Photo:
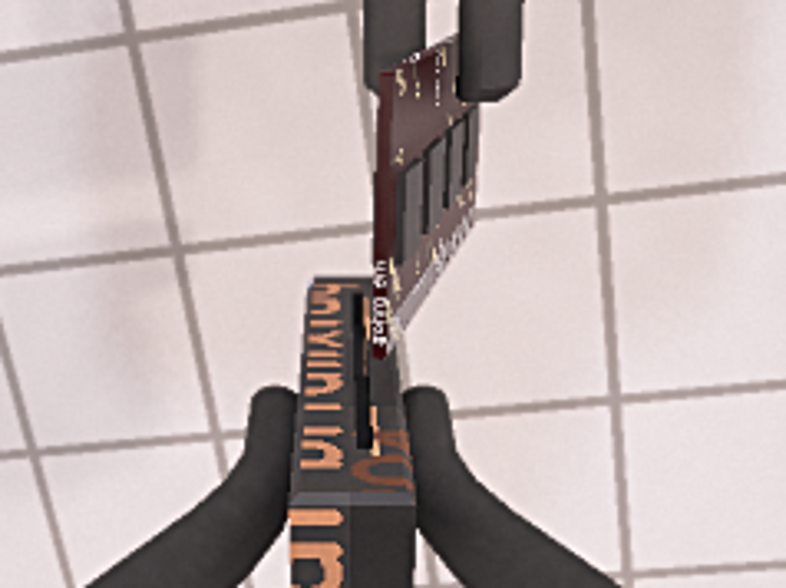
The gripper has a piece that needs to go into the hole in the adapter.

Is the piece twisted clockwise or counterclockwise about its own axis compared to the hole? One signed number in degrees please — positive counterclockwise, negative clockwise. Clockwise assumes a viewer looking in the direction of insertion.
-15

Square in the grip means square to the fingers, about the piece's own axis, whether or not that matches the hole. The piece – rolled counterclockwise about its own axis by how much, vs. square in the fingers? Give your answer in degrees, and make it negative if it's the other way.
-15

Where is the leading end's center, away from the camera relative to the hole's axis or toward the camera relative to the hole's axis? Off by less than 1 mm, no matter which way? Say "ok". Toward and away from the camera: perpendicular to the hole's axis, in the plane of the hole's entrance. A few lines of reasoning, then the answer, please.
Leading end at (432, 280), hole at (360, 358)
Gap along the axis ≈ 14.5 mm
Pushed straight in, it lands at (429, 380)
Its miss has a component of 21.5 px toward the camera
Scale that way ≈ 2.54 px/mm
Offset = 21.5 / 2.54 = 8.5 mm
So: toward

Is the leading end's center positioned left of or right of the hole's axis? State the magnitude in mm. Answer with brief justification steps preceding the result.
Leading end at (432, 280), hole at (360, 358)
Gap along the axis ≈ 14.5 mm
Pushed straight in, it lands at (429, 380)
Its miss has a component of 68.9 px right
Scale that way ≈ 7.01 px/mm
Offset = 68.9 / 7.01 = 9.8 mm
So: right, 9.8 mm

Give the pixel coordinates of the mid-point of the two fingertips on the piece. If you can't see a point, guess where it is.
(440, 98)

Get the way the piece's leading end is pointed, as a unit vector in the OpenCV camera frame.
[-0.01, 0.93, 0.36]

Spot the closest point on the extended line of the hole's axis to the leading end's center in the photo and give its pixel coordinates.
(361, 262)

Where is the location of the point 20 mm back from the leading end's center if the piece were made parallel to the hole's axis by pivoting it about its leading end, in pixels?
(436, 132)
